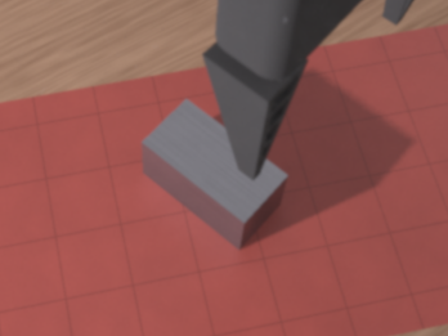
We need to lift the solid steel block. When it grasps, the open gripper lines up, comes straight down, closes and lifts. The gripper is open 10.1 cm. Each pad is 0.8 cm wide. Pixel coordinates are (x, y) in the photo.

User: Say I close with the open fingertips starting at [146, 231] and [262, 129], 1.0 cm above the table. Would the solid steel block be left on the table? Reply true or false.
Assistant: false
